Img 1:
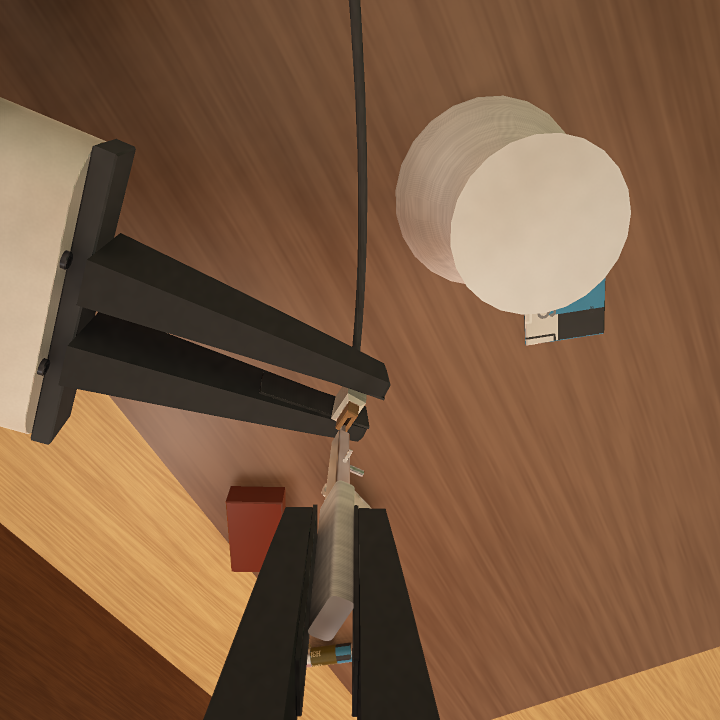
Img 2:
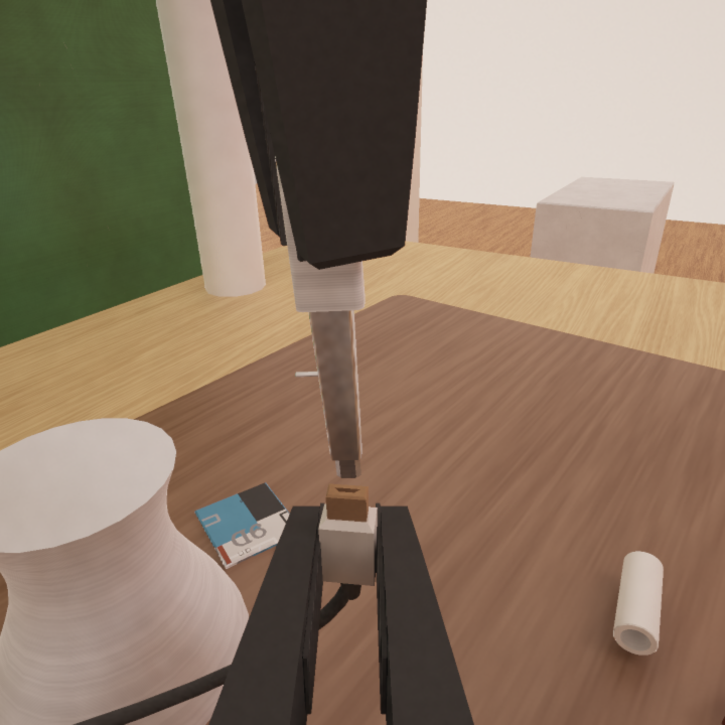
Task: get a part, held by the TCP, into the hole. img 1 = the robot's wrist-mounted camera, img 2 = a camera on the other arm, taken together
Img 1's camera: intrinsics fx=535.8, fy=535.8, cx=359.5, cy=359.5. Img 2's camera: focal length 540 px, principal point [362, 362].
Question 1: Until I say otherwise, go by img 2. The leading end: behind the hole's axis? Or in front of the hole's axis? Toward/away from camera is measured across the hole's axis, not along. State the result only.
In front
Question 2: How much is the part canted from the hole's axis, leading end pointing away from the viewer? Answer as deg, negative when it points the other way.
-3
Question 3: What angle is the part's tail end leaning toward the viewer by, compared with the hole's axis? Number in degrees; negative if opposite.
-3
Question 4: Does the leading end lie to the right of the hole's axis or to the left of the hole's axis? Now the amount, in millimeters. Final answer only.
Right, 0.4 mm
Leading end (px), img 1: [340, 429]
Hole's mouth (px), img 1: [346, 422]
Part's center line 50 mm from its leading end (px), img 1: [334, 546]
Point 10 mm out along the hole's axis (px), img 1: [343, 440]
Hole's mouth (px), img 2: [347, 490]
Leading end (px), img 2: [348, 476]
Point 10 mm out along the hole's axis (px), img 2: [345, 449]
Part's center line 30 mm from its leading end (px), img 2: [333, 327]
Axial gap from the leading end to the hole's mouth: 4.5 mm
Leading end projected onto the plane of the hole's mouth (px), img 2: [349, 495]
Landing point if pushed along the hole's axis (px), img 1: [342, 422]
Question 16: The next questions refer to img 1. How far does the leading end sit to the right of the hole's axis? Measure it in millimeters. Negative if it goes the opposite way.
-1.3
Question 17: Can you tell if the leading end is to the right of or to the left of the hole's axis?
Left
